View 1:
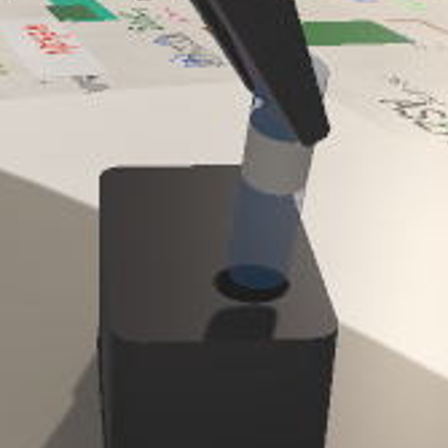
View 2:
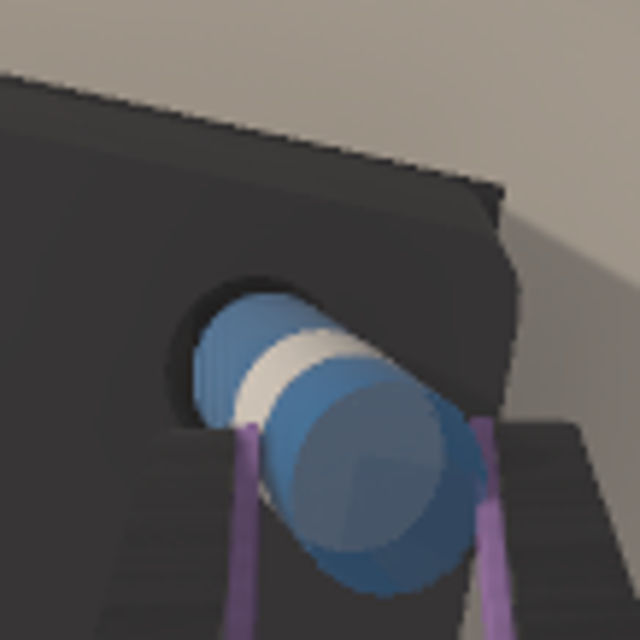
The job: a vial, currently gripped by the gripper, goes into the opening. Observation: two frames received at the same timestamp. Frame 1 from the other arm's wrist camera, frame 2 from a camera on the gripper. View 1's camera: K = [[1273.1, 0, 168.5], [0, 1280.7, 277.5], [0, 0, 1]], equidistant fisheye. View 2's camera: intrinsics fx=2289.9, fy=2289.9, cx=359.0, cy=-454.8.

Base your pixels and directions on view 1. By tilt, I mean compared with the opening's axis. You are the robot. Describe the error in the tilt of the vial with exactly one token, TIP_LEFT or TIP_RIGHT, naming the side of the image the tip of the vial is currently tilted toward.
TIP_LEFT

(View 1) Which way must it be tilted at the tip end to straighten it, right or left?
right

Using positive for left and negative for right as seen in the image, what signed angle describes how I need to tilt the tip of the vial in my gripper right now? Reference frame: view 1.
-5°

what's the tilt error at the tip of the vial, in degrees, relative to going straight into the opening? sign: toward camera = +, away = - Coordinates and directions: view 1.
-10°

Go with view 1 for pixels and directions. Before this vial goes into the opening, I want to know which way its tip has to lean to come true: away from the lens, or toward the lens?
Toward the lens

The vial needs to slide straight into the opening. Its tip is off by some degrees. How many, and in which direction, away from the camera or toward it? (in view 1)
10 degrees, away from the camera.

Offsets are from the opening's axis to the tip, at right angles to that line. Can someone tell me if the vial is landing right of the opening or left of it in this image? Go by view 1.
It's landing right of it.
